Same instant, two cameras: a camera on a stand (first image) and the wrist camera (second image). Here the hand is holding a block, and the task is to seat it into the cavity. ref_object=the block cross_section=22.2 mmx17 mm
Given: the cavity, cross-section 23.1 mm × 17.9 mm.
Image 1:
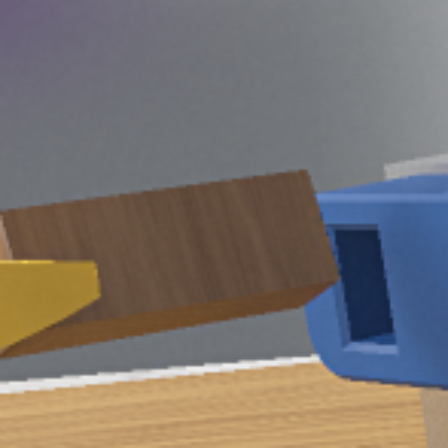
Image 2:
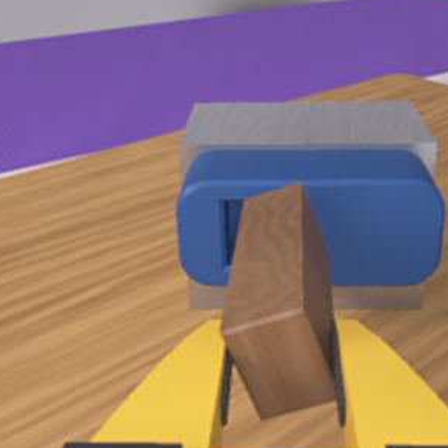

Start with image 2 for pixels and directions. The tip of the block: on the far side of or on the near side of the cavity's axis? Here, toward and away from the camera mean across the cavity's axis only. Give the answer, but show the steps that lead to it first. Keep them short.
Image 2: tip at (286, 223), cavity at (253, 236)
Image 1: tip at (307, 238), cavity at (359, 288)
Let g be the gap along the axis, d the offset away from image 2's camera, and s the offset to the right in image 2
s ≈ 9.9 mm
In image 2 it looks -4.2 mm out along the axis: 0.5 g + 0.86 d - 0.04 s = -4.2
In image 1 it looks 7.4 mm out along the axis: 0.86 g + 0.09 d - 0.49 s = 7.4
Solving: g = 15.7 mm, d = -13.5 mm
Answer: Near side
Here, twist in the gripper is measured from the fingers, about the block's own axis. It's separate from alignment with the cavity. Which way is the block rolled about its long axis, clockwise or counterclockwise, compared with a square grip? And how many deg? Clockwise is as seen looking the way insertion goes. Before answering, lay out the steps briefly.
Across its tip, its midline runs from (260, 232) to (312, 215)
Square in the fingers, that would run from (259, 223) to (314, 224)
So it's rolled about 20° counterclockwise
Answer: Counterclockwise, 20°
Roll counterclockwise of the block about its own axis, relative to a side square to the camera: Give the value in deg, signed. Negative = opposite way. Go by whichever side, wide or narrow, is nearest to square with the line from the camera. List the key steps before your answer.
Across its tip, its midline runs from (260, 232) to (312, 215)
Square to the camera, that would run from (259, 222) to (314, 225)
So it's rolled about 22° counterclockwise
Answer: 22
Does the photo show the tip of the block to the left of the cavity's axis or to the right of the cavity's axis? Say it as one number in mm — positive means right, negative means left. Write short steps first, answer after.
Tip at (286, 223), cavity at (253, 236)
Gap along the axis ≈ 15.5 mm
Pushed straight in, it lands at (285, 199)
Its miss has a component of 31.6 px right
Scale that way ≈ 3.21 px/mm
Offset = 31.6 / 3.21 = 9.8 mm
Answer: 9.8
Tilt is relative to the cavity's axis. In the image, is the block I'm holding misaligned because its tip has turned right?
Yes
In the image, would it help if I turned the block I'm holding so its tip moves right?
No
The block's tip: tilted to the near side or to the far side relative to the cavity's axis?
Far side
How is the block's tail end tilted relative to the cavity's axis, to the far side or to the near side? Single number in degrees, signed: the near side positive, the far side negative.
2
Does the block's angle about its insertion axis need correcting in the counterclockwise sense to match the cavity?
No.
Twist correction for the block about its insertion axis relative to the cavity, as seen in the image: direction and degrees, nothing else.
clockwise 20°
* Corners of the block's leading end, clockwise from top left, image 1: (275, 201), (309, 173), (340, 277), (306, 302)
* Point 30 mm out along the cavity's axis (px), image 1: (223, 318)
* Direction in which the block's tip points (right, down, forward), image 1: [0.76, -0.16, 0.63]
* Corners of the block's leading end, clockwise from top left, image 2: (247, 200), (299, 183), (324, 246), (273, 262)
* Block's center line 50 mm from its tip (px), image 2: (282, 333)
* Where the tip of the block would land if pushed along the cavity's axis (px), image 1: (377, 224)
